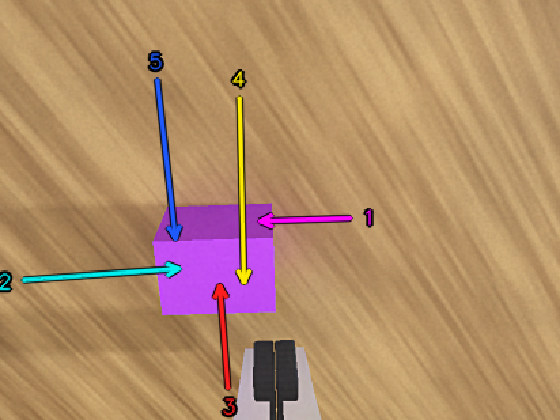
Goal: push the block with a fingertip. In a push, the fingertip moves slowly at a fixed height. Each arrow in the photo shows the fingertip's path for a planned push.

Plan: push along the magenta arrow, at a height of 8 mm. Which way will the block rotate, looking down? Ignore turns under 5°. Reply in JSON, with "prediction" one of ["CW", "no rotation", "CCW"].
{"prediction": "CCW"}
